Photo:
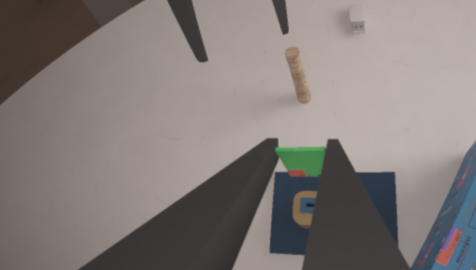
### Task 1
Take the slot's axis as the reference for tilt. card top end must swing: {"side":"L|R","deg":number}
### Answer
{"side":"R","deg":4}
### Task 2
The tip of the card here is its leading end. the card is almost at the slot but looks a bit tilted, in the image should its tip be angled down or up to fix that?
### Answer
its tip should be angled up.
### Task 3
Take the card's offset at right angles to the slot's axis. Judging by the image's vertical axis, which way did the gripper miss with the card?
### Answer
Up
